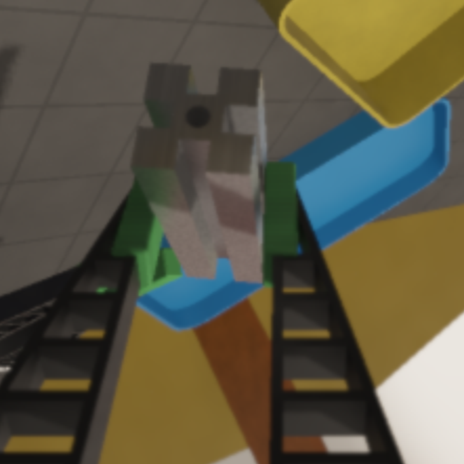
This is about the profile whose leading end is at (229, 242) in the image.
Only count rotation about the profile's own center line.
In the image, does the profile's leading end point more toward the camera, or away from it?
away

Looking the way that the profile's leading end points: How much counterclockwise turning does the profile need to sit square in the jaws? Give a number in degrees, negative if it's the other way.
5
